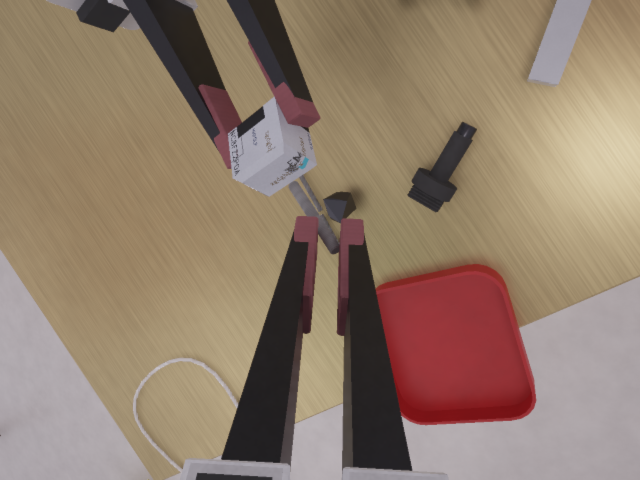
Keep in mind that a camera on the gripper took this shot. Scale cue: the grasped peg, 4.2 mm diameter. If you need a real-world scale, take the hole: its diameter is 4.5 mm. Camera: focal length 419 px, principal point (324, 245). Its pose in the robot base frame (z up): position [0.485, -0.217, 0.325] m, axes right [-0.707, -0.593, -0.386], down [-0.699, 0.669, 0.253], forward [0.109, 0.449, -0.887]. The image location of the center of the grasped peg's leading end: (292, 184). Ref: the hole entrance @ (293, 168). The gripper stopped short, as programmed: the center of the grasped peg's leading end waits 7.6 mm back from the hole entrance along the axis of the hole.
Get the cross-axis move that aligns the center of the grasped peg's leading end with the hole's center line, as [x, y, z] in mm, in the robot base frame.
[-0.7, -0.8, -0.6]
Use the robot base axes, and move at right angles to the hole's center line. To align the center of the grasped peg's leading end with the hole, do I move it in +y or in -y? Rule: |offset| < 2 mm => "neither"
neither
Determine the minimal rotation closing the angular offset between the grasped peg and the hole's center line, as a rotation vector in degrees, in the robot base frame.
[-8, 6, -15]
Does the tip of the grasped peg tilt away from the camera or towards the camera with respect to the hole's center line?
away
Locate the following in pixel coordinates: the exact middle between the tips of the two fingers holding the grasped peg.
(328, 236)
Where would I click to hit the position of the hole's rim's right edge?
(298, 167)
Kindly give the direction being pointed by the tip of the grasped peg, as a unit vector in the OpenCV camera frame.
[-0.45, -0.71, 0.53]
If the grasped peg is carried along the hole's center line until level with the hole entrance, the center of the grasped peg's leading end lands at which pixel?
(290, 169)
